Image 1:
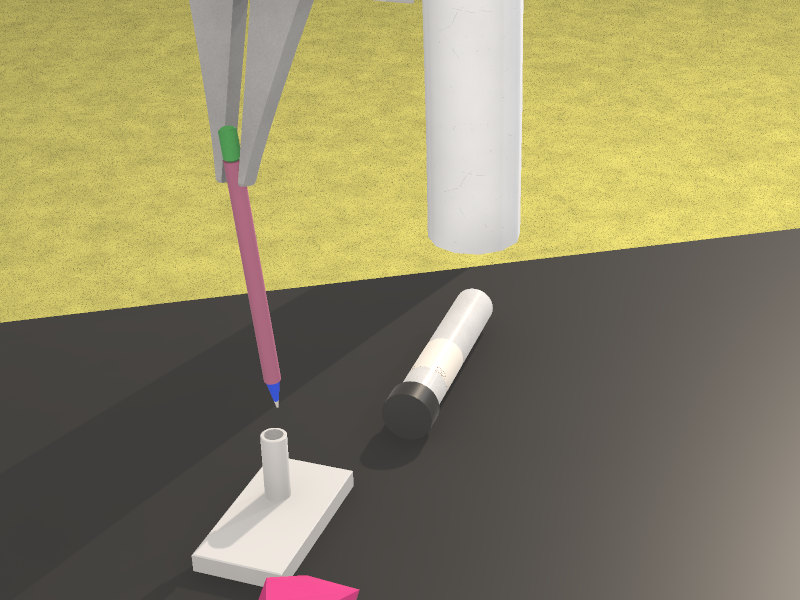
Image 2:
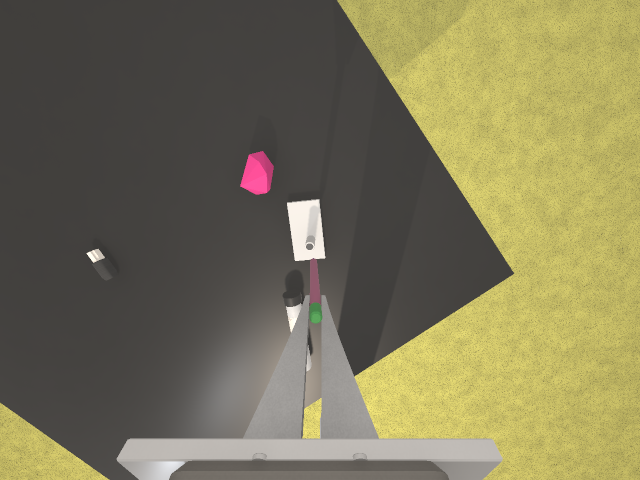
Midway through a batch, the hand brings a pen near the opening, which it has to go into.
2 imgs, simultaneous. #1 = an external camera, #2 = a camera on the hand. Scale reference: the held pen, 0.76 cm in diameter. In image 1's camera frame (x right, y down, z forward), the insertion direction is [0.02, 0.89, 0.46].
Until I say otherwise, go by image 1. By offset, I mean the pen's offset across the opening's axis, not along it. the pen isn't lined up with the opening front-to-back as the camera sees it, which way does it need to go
forward, toward the camera
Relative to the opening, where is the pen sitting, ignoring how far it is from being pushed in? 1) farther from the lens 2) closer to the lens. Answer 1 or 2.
1
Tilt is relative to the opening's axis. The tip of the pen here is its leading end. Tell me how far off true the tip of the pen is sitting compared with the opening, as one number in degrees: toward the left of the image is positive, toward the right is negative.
-5°
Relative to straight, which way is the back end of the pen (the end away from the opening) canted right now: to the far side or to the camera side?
Camera side
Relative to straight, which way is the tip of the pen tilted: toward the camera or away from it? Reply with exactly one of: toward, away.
away
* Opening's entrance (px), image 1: (273, 434)
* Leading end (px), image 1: (277, 407)
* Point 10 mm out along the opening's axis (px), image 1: (272, 415)
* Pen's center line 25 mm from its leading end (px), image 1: (269, 360)
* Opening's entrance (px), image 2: (309, 246)
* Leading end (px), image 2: (313, 258)
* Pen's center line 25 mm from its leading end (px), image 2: (313, 264)
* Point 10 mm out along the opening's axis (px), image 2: (309, 249)
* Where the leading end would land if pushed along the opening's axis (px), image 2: (313, 256)
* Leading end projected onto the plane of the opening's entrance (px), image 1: (278, 418)
